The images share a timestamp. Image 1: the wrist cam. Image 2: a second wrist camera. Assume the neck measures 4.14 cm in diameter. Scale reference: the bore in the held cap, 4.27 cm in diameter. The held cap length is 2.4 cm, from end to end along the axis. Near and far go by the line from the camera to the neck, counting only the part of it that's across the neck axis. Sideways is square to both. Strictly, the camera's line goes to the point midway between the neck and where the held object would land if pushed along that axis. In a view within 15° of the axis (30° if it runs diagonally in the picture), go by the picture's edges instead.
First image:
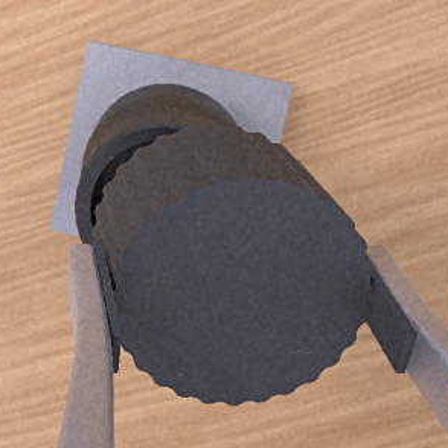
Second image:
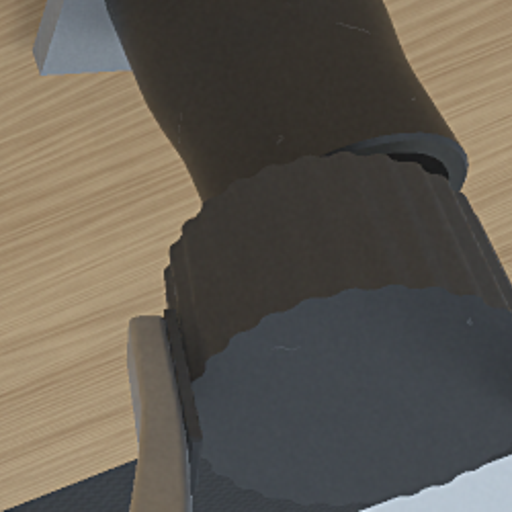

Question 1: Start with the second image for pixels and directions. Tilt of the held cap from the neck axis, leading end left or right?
Right

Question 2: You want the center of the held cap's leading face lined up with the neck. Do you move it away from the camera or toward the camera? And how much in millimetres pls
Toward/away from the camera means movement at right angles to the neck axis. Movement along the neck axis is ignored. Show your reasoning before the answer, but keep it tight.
The second image: leading end at [320, 269], neck at [348, 216]
The first image: leading end at [205, 228], neck at [165, 214]
Let g be the gap along the axis, d the offset away from the second image's camera, and s the offset to the right in the second image
s ≈ -7.5 mm
In the second image it looks 5.4 mm out along the axis: 0.91 g + 0.42 d + 0.01 s = 5.4
In the first image it looks 2.4 mm out along the axis: 0.27 g - 0.86 d + 0.43 s = 2.4
Solving: g = 7.9 mm, d = -4.1 mm
=> 4.1 mm away

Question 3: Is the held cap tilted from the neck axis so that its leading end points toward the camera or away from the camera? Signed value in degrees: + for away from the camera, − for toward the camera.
18

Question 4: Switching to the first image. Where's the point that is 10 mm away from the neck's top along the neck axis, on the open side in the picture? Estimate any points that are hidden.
[164, 226]

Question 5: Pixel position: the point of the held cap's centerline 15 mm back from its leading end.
[226, 268]

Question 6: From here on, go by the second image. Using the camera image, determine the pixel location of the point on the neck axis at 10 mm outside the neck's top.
[377, 271]

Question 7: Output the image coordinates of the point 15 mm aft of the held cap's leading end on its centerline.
[345, 349]

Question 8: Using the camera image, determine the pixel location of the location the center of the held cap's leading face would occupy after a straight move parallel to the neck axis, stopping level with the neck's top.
[299, 226]

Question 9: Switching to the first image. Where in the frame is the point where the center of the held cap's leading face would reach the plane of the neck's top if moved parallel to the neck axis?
[203, 218]
